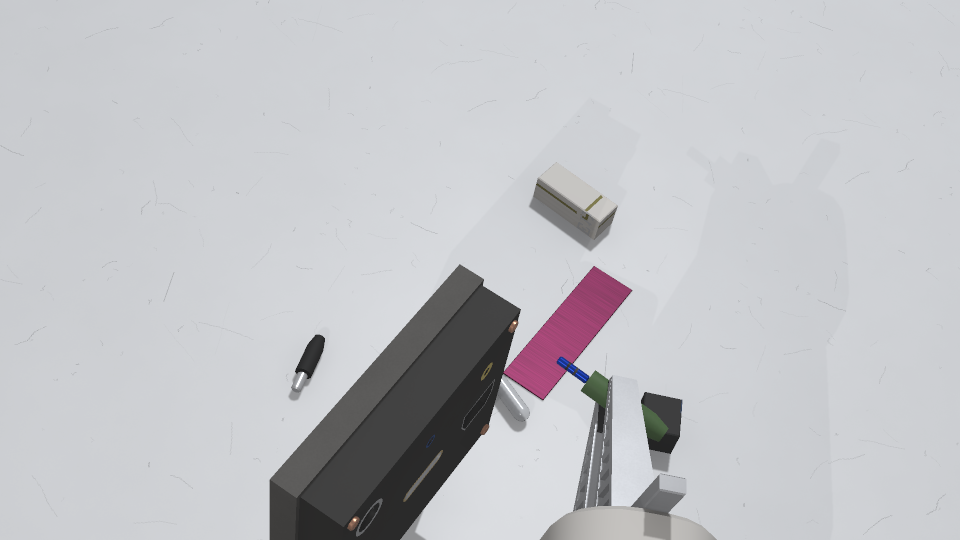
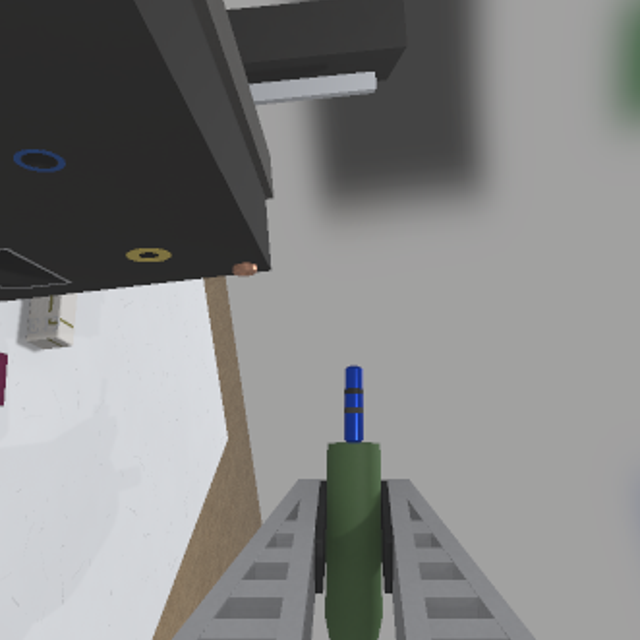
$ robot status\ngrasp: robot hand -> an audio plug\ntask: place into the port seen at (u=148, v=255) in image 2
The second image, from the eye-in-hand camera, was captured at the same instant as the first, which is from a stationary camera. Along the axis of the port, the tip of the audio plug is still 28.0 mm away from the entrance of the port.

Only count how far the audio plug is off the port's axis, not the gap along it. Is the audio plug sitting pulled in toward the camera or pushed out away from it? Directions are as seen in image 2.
Pulled in toward the camera, 8.3 mm.
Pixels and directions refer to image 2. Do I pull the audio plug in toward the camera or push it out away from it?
Push it out away from the camera, 8.3 mm.
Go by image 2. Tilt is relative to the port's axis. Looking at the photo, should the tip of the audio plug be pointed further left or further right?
It should be pointed further left.
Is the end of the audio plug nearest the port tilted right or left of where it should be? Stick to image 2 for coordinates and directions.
right
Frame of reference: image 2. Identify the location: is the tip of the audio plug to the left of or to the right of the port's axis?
right
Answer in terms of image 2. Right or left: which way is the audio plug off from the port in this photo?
It's off to the right.
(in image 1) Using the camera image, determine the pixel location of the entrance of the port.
(486, 371)
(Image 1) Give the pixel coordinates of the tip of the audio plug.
(558, 359)
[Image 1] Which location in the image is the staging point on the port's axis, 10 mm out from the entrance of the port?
(506, 384)
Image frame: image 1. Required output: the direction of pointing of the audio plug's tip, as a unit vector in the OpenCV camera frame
[-0.80, -0.58, 0.14]
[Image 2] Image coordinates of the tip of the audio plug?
(353, 366)
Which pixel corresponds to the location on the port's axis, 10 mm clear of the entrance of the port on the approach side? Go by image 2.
(149, 302)
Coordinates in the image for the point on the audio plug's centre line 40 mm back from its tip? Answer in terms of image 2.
(353, 601)
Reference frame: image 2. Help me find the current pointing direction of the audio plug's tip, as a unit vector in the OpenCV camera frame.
[0.00, -0.96, 0.29]
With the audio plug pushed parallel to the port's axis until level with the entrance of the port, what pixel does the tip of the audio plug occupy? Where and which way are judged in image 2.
(337, 231)
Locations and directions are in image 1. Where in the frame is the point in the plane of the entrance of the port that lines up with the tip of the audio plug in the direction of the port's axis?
(498, 321)
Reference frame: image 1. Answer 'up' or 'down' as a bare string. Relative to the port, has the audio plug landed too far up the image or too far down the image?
up
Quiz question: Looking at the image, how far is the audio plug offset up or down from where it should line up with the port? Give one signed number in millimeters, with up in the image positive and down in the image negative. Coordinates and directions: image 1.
+19.5 mm
